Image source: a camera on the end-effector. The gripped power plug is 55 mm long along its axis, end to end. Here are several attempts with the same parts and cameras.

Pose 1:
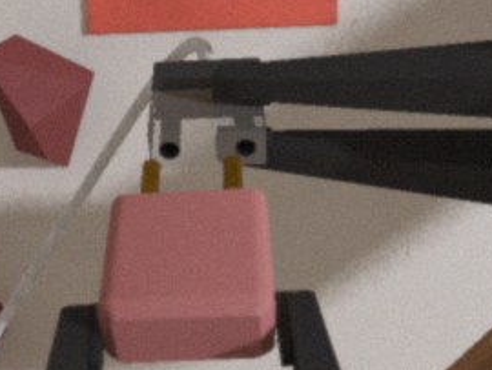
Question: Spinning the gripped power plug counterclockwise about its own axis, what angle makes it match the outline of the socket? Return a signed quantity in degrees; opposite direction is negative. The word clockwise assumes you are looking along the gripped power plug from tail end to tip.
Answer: -1
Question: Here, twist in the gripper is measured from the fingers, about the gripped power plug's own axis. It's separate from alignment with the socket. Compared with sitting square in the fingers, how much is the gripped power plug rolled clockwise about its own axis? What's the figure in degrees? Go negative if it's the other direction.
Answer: -1
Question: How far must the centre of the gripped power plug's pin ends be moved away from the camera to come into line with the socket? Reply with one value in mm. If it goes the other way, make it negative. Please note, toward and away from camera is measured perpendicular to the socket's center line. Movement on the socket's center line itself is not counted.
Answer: 4.6
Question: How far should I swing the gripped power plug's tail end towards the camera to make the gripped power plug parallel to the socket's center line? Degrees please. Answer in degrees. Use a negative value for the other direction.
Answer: 0
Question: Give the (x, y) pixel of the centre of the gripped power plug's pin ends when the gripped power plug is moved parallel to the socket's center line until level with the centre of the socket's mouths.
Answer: (192, 134)

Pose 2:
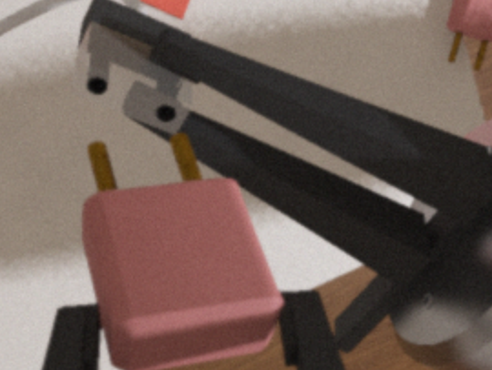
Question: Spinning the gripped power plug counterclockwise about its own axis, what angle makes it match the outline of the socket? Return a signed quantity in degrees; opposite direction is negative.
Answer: -21
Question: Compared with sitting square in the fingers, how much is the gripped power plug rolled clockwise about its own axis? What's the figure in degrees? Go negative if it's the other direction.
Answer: 10
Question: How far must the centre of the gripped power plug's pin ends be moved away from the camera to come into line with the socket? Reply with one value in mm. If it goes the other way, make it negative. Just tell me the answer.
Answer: 6.2
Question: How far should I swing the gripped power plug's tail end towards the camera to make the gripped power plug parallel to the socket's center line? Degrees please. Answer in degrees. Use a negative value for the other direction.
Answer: 7
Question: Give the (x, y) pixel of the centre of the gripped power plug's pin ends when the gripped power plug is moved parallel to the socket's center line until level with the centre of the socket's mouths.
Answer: (141, 80)

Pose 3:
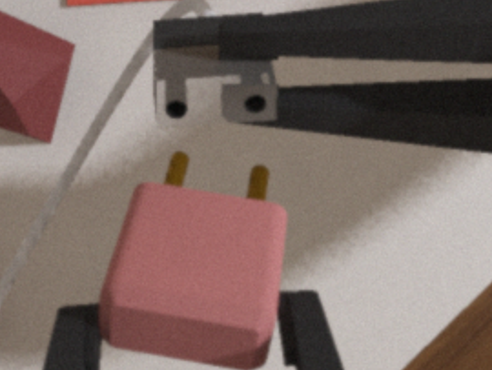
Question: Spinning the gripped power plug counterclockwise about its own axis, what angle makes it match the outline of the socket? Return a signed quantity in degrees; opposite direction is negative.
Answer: 9
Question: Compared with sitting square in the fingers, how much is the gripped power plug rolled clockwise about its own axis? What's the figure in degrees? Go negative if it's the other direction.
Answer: 9
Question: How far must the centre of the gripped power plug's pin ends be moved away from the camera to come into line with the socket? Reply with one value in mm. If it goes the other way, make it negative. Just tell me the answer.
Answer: -7.0
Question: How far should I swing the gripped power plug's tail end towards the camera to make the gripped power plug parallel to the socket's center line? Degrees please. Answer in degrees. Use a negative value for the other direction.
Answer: -2
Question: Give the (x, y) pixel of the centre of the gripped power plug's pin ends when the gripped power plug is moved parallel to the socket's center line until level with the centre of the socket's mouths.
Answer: (217, 130)

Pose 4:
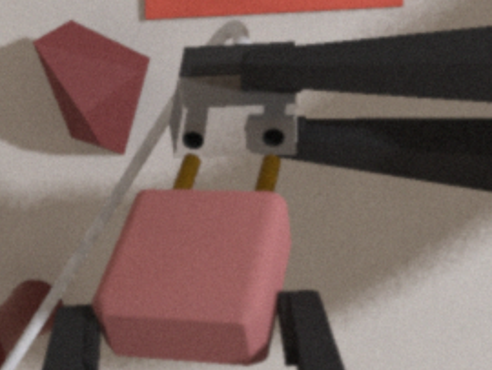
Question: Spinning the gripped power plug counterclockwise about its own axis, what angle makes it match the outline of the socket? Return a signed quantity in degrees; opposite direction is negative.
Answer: -3
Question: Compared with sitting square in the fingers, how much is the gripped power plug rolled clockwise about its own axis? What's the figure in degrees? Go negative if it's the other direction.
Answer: -6
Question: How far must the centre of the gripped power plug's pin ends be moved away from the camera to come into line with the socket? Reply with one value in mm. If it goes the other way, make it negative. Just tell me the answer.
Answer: -2.1
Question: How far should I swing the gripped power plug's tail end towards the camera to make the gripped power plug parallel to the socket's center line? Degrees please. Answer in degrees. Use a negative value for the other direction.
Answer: 2
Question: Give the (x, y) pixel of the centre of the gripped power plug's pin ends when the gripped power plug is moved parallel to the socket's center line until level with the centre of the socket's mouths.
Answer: (233, 146)

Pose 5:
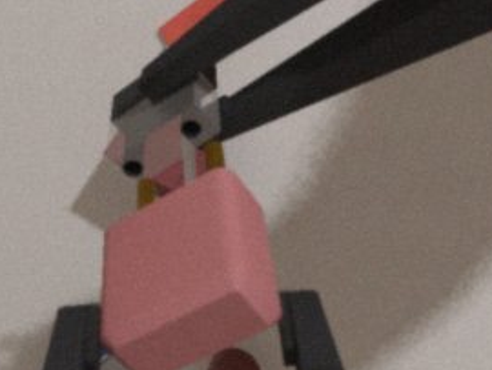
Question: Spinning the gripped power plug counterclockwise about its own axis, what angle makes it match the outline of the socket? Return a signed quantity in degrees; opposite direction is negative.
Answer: 6
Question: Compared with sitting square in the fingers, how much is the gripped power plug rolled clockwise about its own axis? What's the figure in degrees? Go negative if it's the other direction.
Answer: -29
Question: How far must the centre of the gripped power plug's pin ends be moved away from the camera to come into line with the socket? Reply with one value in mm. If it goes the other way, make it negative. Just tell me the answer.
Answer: 4.1
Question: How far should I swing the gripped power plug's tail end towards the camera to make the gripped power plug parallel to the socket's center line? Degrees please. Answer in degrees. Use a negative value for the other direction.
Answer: 1
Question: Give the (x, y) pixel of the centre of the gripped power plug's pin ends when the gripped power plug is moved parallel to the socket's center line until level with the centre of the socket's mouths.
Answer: (179, 135)

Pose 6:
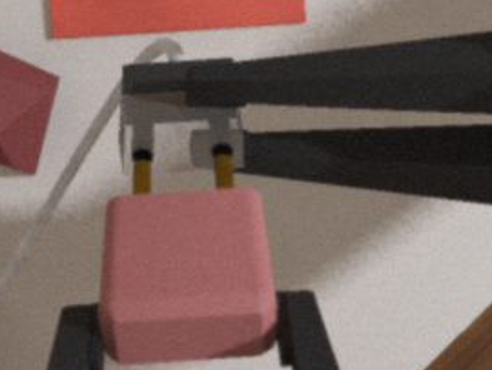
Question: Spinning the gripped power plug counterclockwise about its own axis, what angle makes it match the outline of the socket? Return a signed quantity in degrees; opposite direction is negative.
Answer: 0
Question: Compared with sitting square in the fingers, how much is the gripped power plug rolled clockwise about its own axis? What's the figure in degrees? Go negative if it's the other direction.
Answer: 0
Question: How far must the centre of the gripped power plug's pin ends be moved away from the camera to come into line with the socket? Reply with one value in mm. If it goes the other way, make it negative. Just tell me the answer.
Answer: 0.0
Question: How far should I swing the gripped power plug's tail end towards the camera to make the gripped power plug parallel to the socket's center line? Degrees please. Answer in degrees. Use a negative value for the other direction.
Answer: 0
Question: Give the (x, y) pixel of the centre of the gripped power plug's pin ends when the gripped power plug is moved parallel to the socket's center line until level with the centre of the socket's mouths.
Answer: (182, 154)

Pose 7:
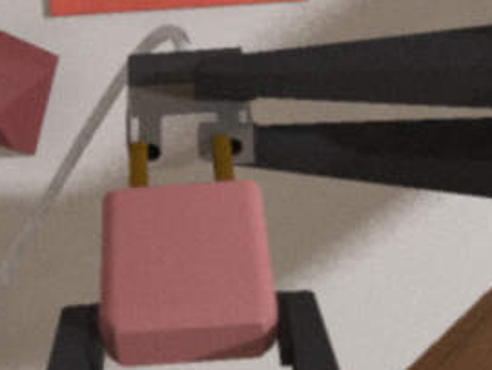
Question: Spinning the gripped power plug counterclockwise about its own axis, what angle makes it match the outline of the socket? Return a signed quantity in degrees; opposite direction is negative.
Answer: 0
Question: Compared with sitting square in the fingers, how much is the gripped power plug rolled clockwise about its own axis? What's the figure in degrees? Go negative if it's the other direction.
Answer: 0
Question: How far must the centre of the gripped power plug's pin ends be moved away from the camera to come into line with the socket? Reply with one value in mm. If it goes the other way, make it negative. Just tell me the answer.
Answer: 2.5
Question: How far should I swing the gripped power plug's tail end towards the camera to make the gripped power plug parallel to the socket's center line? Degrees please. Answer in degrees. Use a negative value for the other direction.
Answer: 6
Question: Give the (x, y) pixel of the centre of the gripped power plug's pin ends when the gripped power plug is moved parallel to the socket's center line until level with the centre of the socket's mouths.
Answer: (179, 142)

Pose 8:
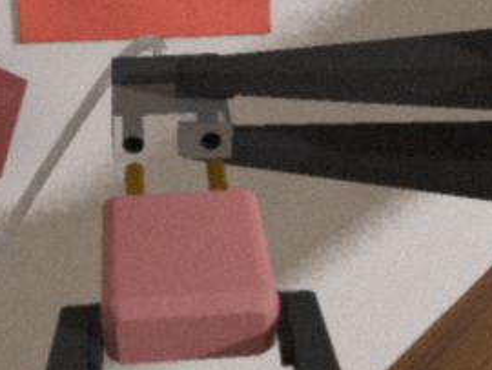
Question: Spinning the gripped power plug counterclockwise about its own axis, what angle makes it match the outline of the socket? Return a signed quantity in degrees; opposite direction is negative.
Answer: 0
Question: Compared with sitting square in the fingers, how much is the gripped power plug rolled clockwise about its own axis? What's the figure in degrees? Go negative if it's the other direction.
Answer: 3
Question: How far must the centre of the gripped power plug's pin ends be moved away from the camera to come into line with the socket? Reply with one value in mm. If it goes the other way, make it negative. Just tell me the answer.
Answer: 0.0
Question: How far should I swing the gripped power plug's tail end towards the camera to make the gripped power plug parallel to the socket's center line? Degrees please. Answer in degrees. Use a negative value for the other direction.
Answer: 0
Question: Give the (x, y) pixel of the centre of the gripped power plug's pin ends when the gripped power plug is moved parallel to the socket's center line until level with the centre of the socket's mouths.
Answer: (172, 143)
